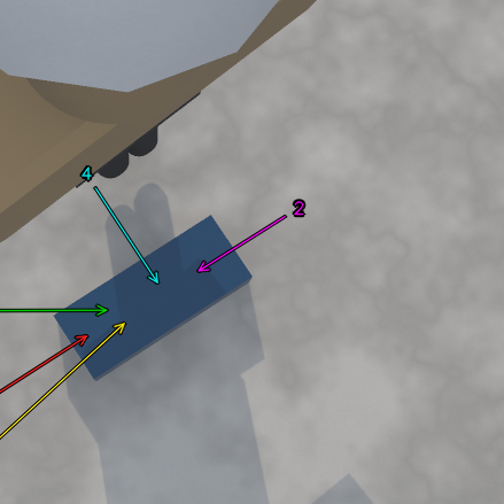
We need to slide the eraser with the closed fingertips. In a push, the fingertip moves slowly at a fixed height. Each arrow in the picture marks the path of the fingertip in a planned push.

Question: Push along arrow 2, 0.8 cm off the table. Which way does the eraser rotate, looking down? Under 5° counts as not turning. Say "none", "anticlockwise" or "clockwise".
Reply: none
